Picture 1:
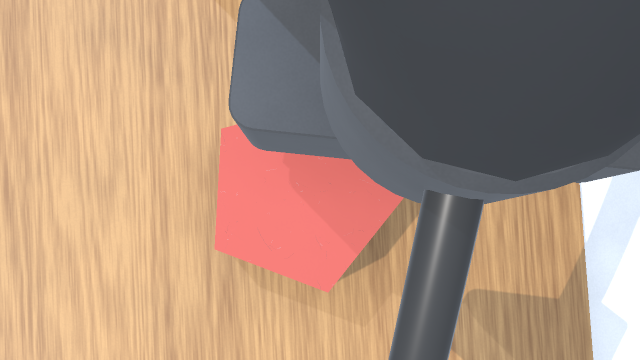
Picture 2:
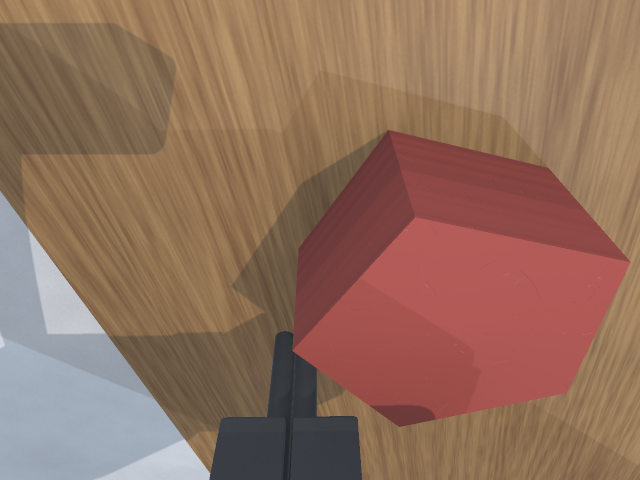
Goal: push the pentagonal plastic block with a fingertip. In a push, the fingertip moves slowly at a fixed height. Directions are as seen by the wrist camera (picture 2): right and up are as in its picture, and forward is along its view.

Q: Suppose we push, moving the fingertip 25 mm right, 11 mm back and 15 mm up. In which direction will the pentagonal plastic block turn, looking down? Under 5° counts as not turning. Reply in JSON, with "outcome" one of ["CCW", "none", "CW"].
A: {"outcome": "none"}

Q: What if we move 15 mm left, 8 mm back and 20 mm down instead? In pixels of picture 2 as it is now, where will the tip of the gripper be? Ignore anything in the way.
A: (249, 411)
